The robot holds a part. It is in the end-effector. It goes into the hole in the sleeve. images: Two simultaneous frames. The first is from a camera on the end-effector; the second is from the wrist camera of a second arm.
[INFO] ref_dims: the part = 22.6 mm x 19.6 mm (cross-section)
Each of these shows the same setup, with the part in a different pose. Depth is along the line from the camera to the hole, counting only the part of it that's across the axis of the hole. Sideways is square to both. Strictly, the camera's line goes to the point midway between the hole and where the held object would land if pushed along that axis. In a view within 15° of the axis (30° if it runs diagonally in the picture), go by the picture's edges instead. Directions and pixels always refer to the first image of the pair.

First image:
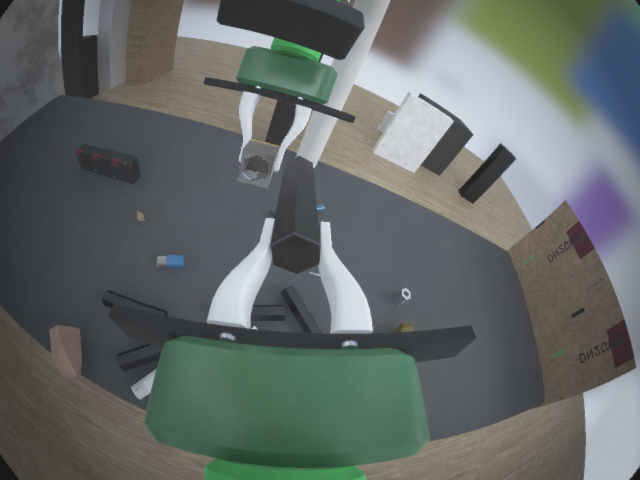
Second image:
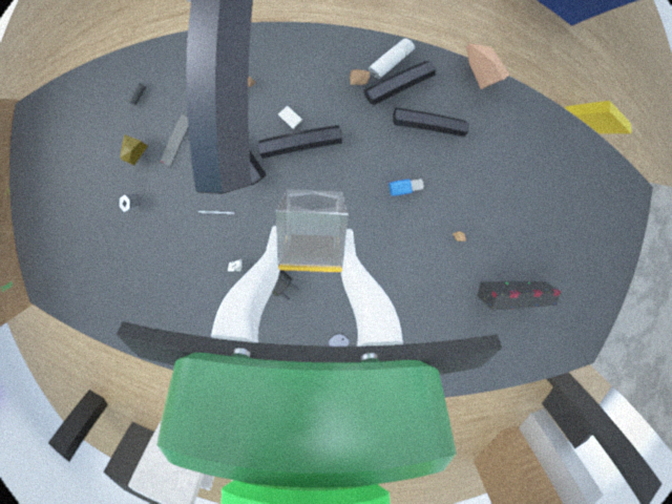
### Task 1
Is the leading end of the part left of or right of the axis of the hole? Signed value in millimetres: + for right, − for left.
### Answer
+32
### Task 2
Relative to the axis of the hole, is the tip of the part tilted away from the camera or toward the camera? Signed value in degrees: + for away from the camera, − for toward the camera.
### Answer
+4
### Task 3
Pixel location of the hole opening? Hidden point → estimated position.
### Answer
[255, 169]

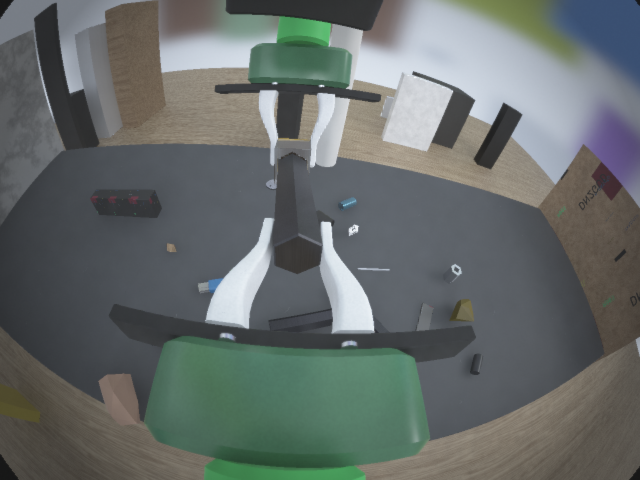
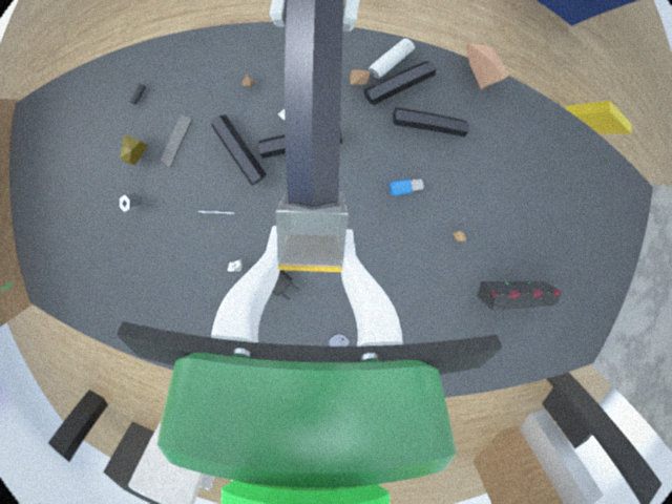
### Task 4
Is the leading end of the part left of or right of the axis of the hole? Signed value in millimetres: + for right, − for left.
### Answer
0
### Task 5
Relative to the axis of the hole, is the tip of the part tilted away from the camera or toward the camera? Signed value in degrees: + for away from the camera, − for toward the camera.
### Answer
+1
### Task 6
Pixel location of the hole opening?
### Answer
[291, 167]

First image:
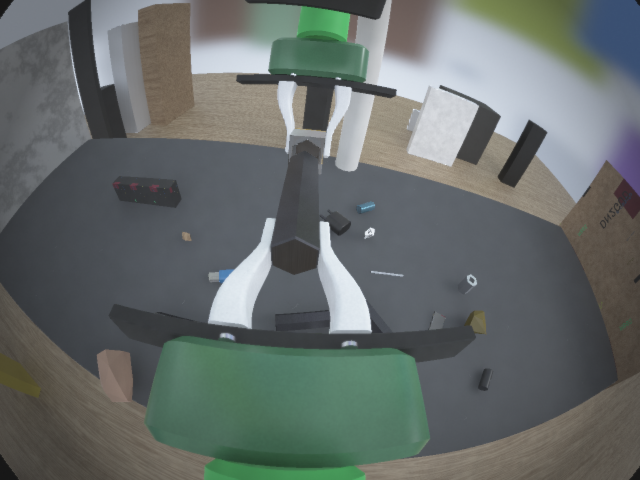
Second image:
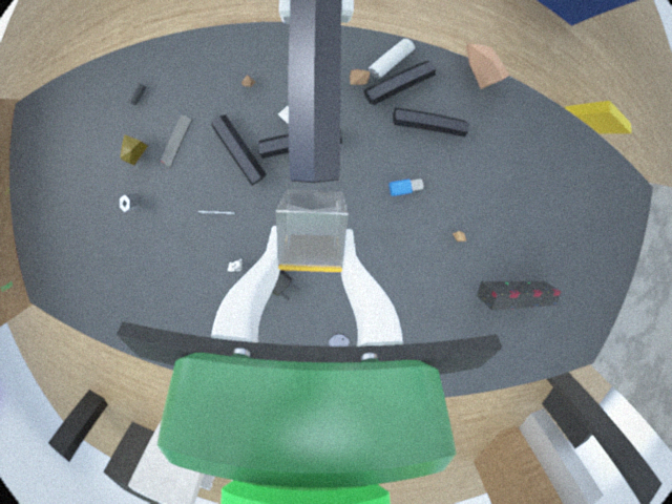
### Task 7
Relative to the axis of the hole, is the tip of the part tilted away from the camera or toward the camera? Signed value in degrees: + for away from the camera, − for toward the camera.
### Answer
-2
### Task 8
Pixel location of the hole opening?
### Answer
[305, 155]

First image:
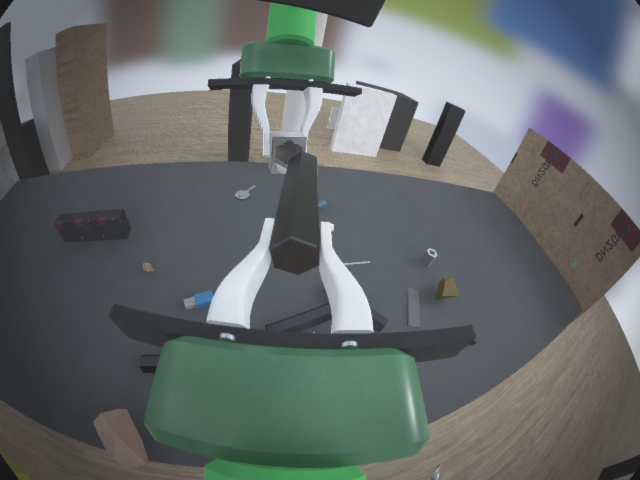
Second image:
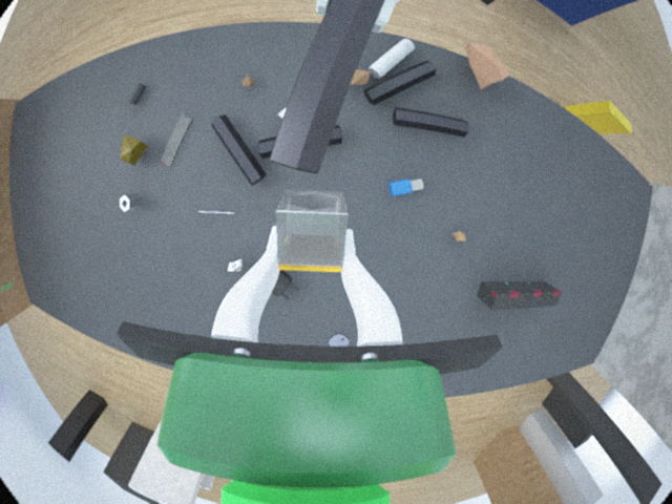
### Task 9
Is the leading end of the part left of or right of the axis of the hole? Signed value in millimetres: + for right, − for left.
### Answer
+9
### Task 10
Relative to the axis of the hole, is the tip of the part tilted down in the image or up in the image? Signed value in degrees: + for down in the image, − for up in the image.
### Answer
-5
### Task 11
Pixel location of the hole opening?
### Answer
[288, 155]

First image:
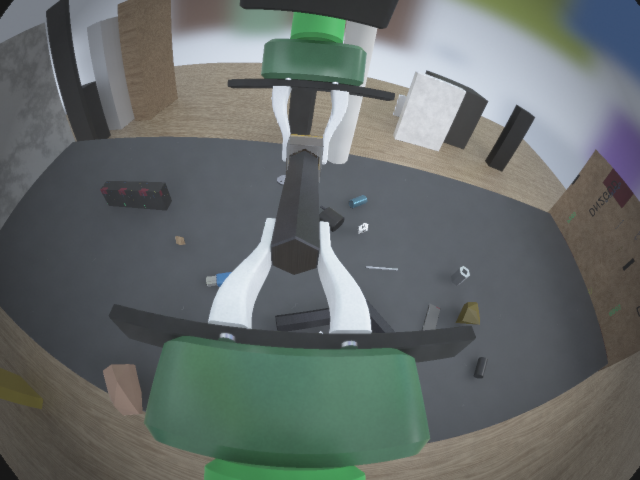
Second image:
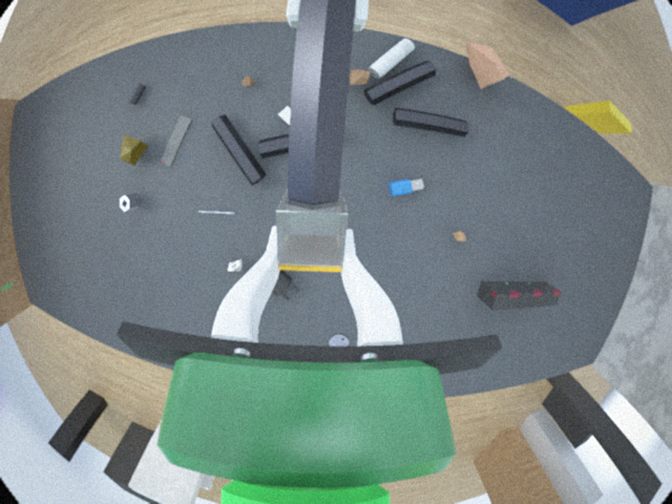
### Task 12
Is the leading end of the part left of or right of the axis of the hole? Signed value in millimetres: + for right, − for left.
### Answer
0
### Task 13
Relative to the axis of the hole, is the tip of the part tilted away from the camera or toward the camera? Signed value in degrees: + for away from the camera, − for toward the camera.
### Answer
0
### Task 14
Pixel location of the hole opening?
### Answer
[303, 164]
